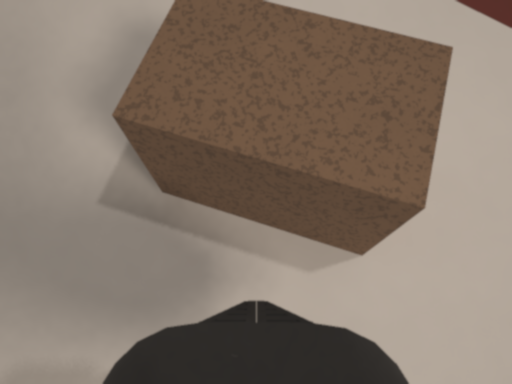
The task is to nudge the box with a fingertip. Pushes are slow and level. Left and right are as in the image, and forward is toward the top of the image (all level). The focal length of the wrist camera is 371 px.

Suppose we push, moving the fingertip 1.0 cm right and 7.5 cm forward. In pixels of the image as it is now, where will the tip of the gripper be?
(278, 139)

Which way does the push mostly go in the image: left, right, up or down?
up

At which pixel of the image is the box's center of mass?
(282, 132)

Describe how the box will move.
It slides along with almost no turn.

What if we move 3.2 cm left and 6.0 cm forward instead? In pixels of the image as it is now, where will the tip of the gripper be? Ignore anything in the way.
(180, 171)

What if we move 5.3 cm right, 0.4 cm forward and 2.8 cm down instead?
(375, 313)

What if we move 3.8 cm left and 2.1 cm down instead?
(166, 321)

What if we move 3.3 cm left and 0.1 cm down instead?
(166, 319)

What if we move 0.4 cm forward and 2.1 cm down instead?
(256, 312)
